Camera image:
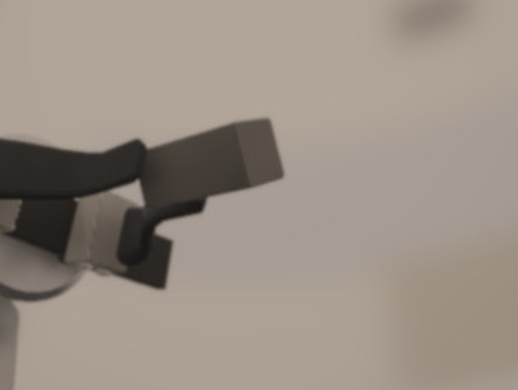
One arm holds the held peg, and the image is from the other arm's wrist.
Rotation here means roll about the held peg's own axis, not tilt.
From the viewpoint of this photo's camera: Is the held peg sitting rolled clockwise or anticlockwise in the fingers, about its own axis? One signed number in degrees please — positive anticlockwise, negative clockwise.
31
